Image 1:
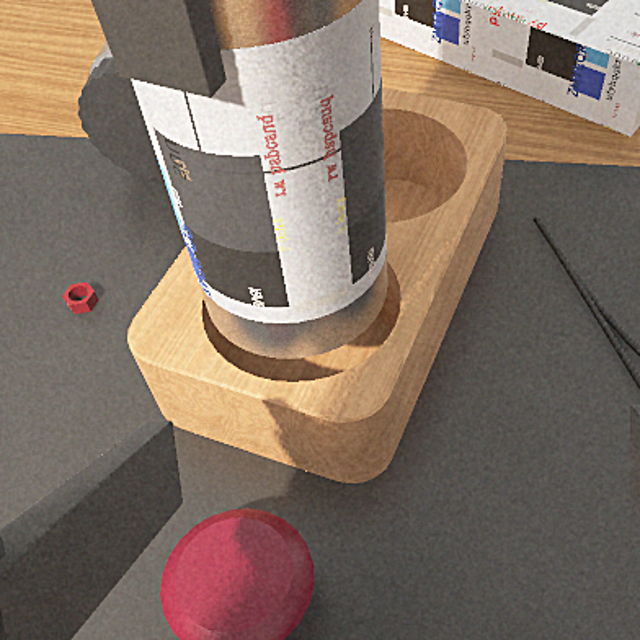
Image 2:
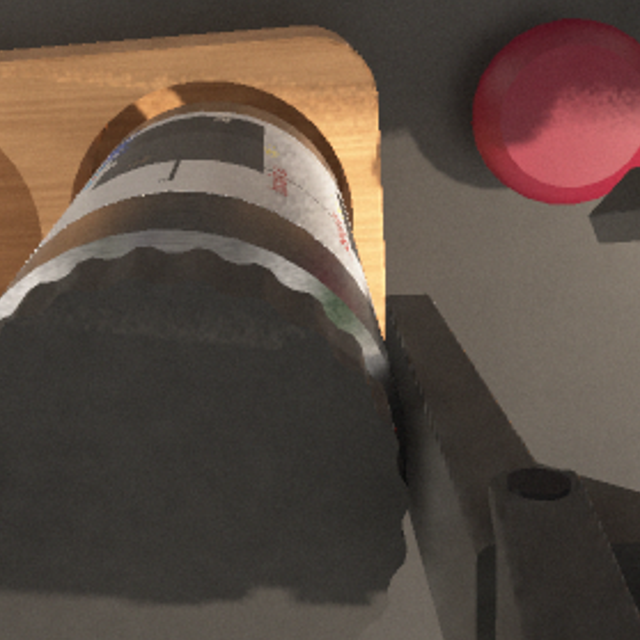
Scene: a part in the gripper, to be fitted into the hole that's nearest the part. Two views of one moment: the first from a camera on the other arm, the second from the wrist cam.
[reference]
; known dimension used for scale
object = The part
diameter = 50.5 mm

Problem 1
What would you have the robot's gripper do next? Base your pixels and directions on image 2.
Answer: It's lined up and straight, so push it straight in.
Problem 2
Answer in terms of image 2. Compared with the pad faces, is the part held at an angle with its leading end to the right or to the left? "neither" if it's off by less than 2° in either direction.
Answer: neither
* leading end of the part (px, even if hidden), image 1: (297, 290)
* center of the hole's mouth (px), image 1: (301, 299)
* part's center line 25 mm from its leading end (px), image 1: (286, 224)
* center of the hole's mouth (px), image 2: (209, 222)
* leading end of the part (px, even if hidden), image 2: (215, 227)
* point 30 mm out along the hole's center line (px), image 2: (202, 260)
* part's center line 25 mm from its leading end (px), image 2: (209, 259)
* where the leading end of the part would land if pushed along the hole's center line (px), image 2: (216, 221)
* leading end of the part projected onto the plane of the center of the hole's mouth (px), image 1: (299, 303)
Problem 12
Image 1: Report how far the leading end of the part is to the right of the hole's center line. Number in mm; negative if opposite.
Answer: -0.6
